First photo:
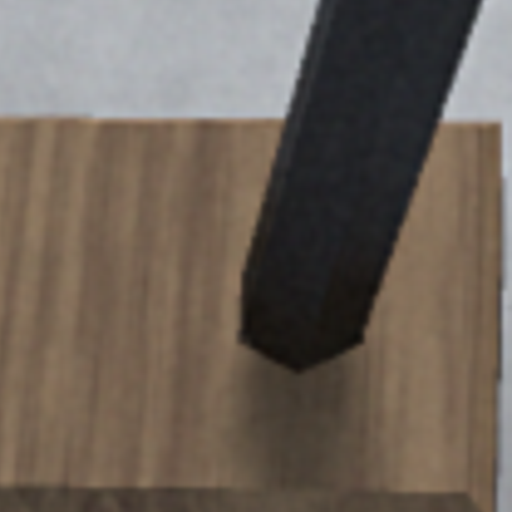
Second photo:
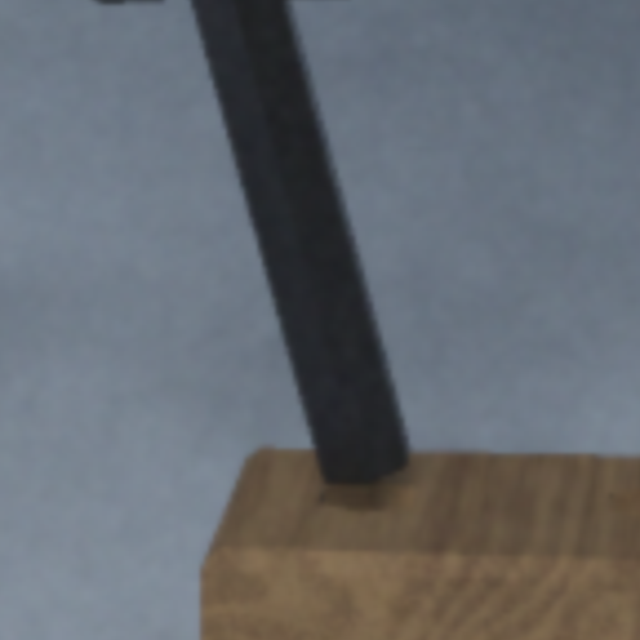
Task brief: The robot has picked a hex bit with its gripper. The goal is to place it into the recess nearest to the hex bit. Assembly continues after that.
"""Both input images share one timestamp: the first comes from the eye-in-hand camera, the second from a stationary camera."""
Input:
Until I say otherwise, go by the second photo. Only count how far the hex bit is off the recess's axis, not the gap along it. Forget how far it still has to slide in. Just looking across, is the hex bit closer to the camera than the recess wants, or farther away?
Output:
farther away
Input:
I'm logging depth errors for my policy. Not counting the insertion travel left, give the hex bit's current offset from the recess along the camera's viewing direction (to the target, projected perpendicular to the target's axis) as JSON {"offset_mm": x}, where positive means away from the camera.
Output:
{"offset_mm": 1.5}
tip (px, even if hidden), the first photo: (299, 314)
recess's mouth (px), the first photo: (302, 311)
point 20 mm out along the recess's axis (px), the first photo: (278, 128)
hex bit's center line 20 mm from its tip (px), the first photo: (358, 129)
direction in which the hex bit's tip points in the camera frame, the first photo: [-0.22, 0.41, 0.88]
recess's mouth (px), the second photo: (367, 495)
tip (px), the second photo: (368, 470)
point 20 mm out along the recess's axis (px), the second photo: (367, 284)
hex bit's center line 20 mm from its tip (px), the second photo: (313, 266)
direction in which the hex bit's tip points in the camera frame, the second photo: [0.32, 0.91, 0.28]
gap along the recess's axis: 2.0 mm
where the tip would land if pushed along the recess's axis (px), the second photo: (368, 490)
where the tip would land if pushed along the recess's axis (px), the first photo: (301, 331)
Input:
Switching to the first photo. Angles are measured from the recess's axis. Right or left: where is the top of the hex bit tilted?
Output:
right
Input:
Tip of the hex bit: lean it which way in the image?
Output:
Right
